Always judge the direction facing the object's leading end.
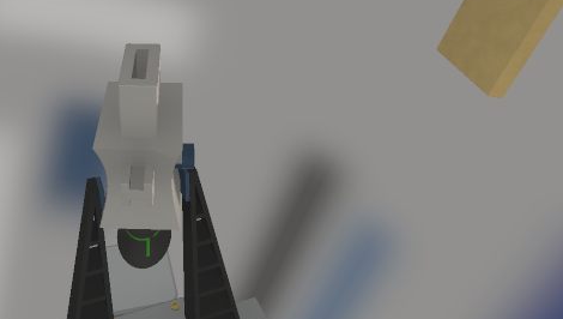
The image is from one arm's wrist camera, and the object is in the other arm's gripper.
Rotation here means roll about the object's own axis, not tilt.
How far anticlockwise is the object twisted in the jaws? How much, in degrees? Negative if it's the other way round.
-19

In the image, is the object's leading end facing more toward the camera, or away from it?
Toward
